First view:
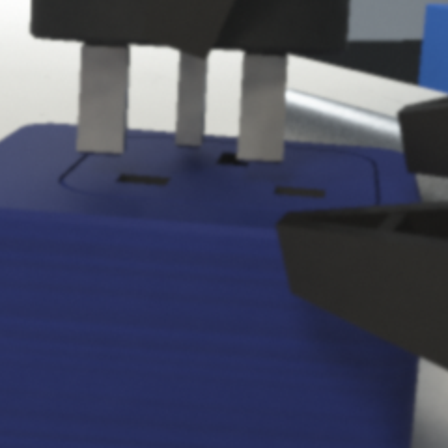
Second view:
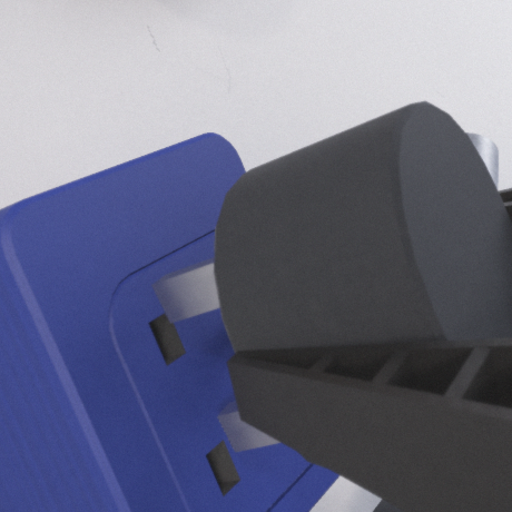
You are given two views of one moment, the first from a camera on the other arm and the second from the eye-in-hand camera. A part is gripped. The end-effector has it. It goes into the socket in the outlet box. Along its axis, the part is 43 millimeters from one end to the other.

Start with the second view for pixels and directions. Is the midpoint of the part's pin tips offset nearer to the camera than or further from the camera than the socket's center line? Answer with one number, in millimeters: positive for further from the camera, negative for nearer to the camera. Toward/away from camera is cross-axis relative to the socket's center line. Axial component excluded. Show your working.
The second view: tip at (226,336), socket at (230,376)
The first view: tip at (186,150), socket at (229,170)
Let g be the gap along the axis, d the offset away from the second view's camera, and s the offset downward in the second view
s ≈ -6.3 mm
In the second view it looks 0.5 mm out along the axis: 0.75 g + 0.66 d + 0.02 s = 0.5
In the first view it looks 2.5 mm out along the axis: 0.97 g + 0.22 d - 0.09 s = 2.5
Solving: g = 2.4 mm, d = -1.8 mm
Answer: -1.8
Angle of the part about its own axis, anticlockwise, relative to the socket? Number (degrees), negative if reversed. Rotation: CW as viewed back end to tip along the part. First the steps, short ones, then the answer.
Across its tip, its midline runs from (187,257) to (264,413)
Matched to the socket, that would run from (190,255) to (261,416)
So it's rolled about 4° anticlockwise
Answer: 4
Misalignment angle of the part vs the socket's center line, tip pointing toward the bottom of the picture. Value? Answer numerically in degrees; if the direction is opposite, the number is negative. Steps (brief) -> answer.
Tip at (226,336)
30 mm back along its center line: (393,286)
If it were straight, that would be at (386,299)
The difference has a component of 11.1 px toward the top of the picture
At about 7.16 px/mm, that's 11.1 / 7.16 = 1.6 mm
Its back end leans asin(1.6 / 30) = 3° that way, so its tip points toward the bottom of the picture
Answer: 3
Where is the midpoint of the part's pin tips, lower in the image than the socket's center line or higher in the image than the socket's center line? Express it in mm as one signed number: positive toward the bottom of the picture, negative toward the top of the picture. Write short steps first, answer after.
Tip at (226,336), socket at (230,376)
Gap along the axis ≈ 2.5 mm
Pushed straight in, it lands at (215,339)
Its miss has a component of 39.3 px toward the top of the picture
Scale that way ≈ 6.28 px/mm
Offset = 39.3 / 6.28 = 6.3 mm
Answer: -6.3
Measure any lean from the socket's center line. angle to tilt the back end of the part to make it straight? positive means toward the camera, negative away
+6°
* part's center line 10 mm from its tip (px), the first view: (189,83)
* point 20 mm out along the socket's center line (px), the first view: (237,36)
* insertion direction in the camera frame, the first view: [-0.07, 0.98, 0.18]
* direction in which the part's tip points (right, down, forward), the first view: [-0.06, 1.00, 0.07]
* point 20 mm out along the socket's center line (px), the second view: (331,356)
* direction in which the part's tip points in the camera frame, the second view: [-0.83, 0.29, 0.48]
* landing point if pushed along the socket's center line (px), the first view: (185,166)
